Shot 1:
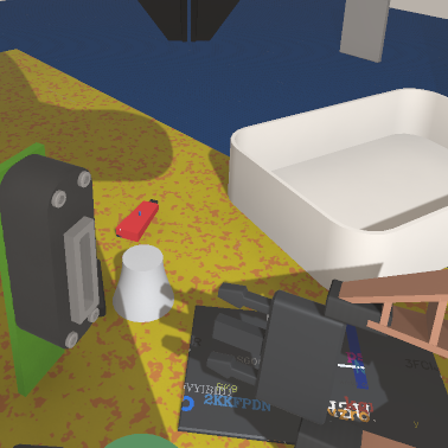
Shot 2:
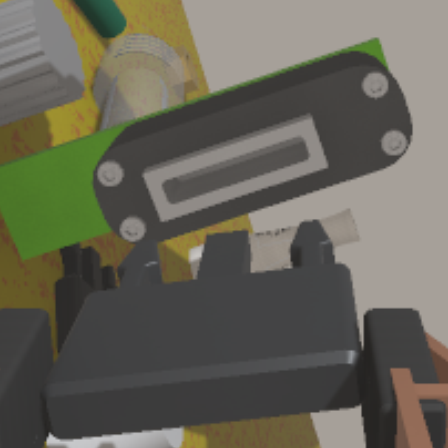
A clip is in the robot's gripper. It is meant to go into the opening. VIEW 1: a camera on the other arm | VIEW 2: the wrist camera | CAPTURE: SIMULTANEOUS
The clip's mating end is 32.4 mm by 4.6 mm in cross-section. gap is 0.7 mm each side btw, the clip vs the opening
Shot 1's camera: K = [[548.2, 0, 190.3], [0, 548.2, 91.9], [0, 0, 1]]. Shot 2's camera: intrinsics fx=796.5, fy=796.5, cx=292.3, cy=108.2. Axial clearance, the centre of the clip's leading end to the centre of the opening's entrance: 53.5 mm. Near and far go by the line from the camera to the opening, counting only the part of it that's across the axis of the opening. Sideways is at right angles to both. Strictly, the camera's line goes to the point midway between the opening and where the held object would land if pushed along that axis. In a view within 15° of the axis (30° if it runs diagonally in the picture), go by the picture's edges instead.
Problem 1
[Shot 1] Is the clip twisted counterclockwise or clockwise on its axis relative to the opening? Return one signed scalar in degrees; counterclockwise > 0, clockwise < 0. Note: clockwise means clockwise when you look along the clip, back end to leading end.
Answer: -11.1

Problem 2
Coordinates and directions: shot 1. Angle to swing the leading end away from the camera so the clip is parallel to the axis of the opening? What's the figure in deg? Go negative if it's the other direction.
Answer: 3.8

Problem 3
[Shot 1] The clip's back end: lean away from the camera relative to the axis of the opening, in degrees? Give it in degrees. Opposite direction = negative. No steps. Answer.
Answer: 3.8

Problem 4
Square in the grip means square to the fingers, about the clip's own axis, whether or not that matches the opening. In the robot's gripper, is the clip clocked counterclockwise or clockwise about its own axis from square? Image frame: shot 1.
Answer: Counterclockwise

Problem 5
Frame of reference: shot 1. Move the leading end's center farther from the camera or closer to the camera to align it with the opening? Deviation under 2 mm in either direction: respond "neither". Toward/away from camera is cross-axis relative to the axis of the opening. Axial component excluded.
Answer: Farther

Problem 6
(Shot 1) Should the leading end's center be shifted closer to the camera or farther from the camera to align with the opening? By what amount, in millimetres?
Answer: Farther, 4.8 mm
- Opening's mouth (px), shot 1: (87, 272)
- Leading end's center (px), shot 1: (214, 324)
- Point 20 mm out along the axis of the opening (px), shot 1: (132, 290)
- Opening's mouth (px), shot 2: (235, 170)
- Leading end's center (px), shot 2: (229, 243)
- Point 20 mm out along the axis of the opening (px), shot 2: (230, 200)
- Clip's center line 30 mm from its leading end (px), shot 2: (210, 353)
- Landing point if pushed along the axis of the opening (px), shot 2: (242, 150)
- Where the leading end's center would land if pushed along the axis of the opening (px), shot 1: (80, 272)
